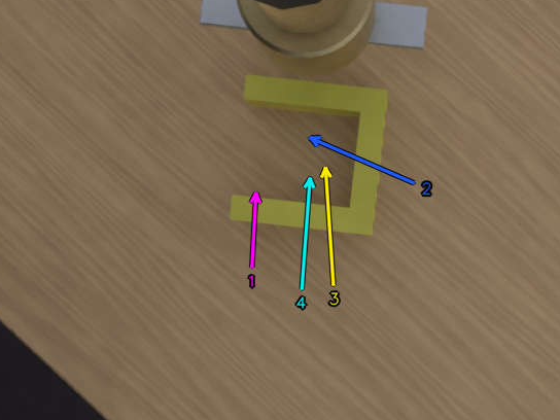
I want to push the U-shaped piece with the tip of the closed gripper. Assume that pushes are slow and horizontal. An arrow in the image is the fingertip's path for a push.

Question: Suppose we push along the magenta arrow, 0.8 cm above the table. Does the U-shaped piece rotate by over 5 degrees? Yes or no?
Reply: Yes

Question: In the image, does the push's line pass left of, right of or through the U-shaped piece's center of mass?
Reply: Left of it

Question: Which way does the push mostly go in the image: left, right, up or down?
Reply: up
